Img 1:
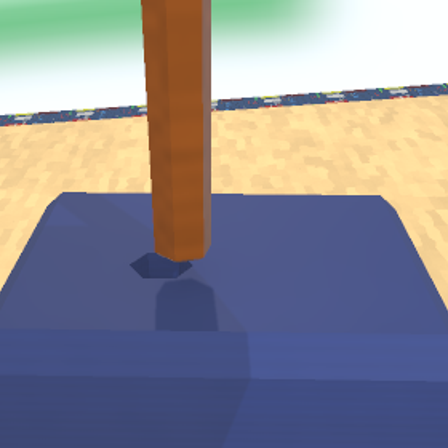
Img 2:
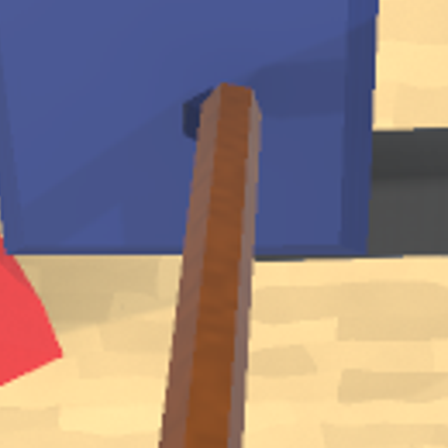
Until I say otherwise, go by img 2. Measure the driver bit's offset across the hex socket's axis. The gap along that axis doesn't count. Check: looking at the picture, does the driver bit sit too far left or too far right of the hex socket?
Too far right

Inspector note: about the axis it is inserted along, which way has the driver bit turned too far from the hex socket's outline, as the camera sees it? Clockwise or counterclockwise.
counterclockwise

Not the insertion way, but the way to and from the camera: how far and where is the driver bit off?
1.6 mm too close to the camera
